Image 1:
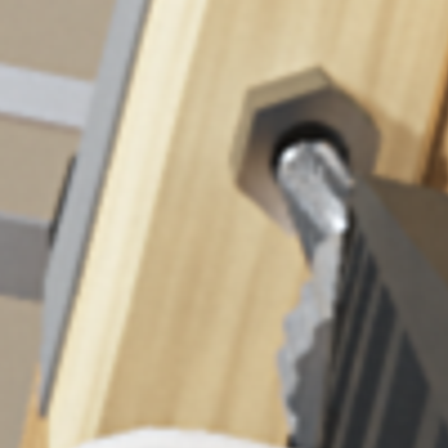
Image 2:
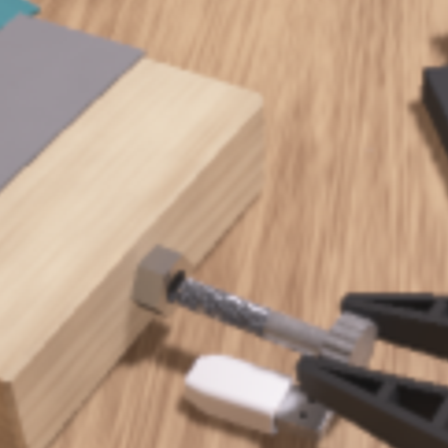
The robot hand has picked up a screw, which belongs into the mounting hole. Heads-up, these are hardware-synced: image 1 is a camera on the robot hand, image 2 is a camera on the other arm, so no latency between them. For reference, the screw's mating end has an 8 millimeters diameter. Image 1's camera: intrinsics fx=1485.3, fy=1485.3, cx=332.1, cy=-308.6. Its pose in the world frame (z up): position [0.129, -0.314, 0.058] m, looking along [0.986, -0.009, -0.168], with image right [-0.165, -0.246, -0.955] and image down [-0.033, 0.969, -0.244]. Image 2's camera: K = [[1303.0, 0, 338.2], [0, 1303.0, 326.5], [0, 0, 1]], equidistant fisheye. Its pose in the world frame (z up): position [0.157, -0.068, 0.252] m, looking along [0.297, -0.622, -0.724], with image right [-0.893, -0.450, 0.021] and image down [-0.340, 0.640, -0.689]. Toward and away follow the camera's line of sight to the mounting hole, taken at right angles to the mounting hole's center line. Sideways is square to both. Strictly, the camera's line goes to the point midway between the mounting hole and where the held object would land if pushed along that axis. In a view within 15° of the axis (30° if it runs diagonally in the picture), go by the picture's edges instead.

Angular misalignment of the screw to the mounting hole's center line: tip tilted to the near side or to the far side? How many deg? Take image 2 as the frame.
Far side, 0.1 degrees
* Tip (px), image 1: (311, 175)
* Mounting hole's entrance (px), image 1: (309, 161)
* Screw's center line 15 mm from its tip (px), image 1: (333, 226)
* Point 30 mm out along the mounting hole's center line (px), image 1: (357, 269)
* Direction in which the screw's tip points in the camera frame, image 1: [-0.16, -0.03, 0.99]
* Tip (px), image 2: (184, 291)
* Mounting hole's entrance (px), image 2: (175, 286)
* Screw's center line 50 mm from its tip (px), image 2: (360, 359)
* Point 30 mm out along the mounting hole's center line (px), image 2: (278, 326)
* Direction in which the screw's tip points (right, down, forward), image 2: [-0.89, -0.34, 0.30]
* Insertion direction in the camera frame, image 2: [-0.89, -0.34, 0.30]
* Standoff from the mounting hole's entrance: 0.29 cm
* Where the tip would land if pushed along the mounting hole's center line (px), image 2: (174, 288)
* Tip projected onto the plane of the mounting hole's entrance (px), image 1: (308, 166)
